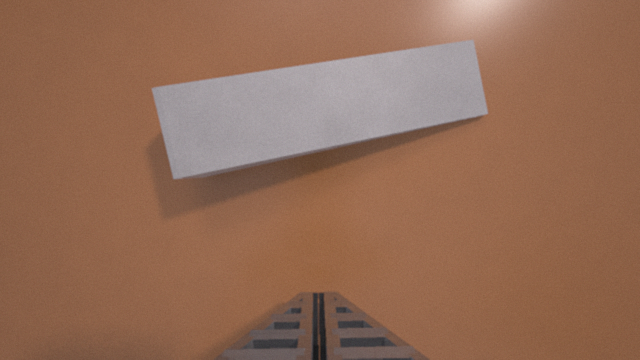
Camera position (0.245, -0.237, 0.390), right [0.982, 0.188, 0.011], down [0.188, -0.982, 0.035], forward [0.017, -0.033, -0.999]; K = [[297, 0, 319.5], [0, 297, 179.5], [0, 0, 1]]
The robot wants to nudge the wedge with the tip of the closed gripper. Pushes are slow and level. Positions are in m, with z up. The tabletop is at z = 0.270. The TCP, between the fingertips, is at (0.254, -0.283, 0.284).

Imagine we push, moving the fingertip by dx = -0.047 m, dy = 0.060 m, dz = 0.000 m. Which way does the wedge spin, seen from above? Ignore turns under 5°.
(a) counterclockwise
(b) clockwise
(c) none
b
